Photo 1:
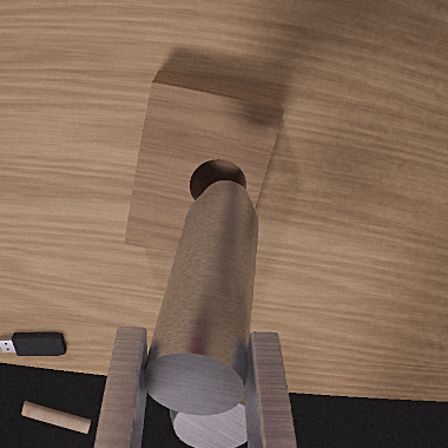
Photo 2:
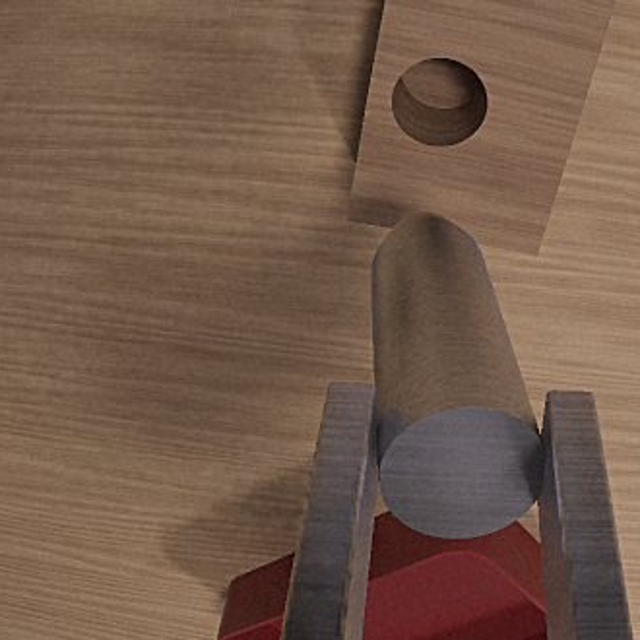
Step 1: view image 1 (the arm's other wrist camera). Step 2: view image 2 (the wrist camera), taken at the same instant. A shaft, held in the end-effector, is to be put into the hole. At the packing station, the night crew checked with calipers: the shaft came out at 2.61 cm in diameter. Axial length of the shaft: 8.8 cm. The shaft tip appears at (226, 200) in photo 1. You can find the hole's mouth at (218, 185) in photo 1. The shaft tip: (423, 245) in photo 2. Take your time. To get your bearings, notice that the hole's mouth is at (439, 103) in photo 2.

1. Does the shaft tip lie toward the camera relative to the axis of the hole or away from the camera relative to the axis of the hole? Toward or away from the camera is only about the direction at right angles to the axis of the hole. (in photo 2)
away

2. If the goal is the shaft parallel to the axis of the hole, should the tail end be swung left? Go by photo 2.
yes

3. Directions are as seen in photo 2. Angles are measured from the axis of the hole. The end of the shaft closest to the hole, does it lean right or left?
It leans left.

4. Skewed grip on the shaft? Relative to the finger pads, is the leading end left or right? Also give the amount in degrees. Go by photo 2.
7 degrees left

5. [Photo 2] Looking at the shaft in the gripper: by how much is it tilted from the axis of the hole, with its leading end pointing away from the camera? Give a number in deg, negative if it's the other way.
8

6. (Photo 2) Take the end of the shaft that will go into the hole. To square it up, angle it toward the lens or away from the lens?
Toward the lens
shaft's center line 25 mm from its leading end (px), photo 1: (219, 238)
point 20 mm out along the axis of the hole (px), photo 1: (218, 202)
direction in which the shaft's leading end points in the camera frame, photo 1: [0.10, -0.71, 0.70]
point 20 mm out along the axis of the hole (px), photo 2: (436, 128)
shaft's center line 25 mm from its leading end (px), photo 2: (431, 291)
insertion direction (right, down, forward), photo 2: [-0.03, -0.63, 0.78]
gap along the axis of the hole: 54.2 mm
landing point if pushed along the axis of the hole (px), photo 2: (433, 155)
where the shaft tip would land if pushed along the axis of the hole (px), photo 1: (222, 153)

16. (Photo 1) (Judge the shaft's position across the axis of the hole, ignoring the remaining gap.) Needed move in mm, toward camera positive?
-16.7 mm
